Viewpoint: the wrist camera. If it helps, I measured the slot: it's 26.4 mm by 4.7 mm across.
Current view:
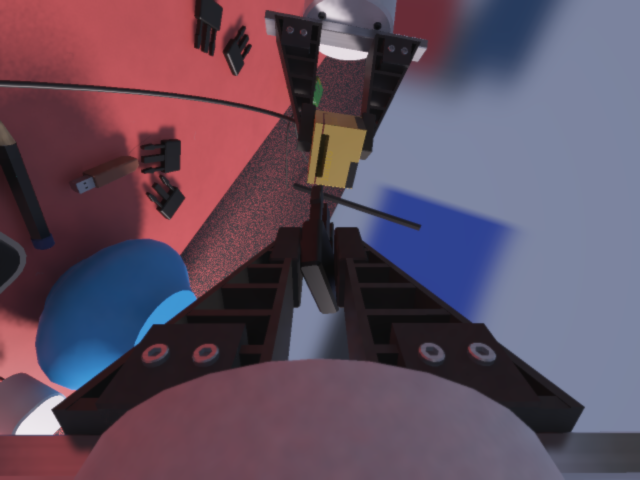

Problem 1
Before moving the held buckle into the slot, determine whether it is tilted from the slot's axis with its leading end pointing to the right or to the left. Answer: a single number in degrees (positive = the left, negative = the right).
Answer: -2

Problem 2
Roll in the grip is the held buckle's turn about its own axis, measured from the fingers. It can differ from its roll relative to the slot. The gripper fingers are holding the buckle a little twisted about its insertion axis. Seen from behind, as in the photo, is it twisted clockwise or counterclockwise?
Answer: Counterclockwise
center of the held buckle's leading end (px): (323, 207)
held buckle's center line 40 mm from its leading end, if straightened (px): (325, 275)

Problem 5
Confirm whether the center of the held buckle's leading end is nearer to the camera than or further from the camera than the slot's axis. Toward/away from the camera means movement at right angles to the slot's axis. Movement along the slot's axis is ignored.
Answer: nearer

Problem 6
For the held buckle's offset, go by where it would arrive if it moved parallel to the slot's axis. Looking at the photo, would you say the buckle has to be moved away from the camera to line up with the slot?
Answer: Yes
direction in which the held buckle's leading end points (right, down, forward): [0.03, -0.73, 0.68]
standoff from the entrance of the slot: 59.8 mm

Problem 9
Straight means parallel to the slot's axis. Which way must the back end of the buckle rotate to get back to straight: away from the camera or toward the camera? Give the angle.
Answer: Toward the camera, 9°

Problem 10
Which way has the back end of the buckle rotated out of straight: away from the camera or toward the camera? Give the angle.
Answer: Away from the camera, 9°
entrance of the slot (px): (321, 156)

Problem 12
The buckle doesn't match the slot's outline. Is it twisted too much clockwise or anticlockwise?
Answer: anticlockwise

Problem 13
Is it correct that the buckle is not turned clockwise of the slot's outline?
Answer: Yes
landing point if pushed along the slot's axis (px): (322, 151)

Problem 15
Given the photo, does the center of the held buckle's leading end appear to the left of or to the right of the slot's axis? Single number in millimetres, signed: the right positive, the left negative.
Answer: 0.4

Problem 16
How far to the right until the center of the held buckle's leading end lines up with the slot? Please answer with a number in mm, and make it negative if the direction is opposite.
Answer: -0.4
